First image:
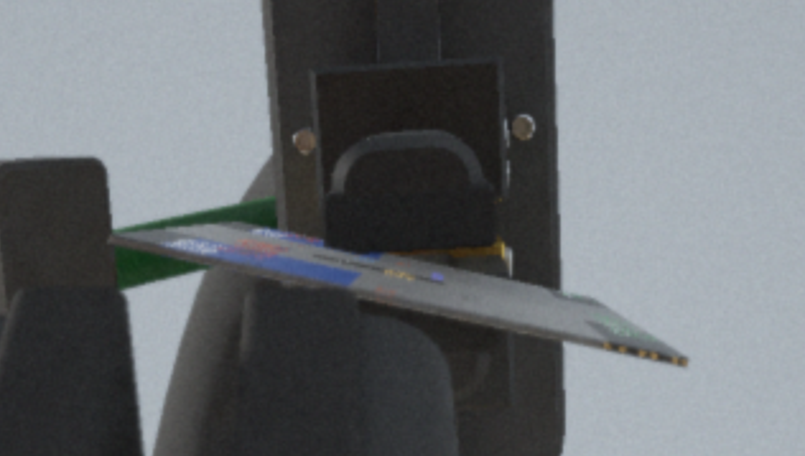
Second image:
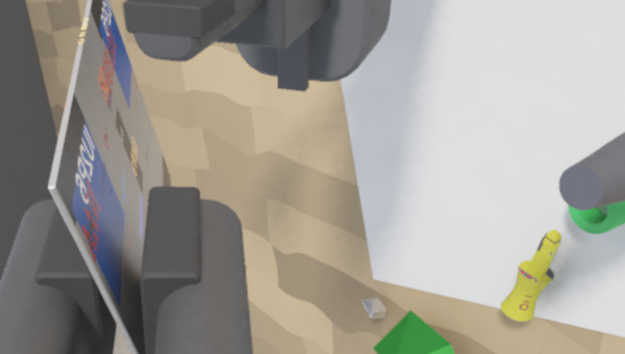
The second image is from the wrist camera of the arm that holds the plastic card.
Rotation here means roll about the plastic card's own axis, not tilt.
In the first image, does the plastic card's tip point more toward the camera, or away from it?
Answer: Toward

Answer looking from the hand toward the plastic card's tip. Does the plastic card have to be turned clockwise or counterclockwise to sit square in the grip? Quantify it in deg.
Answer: 15° clockwise
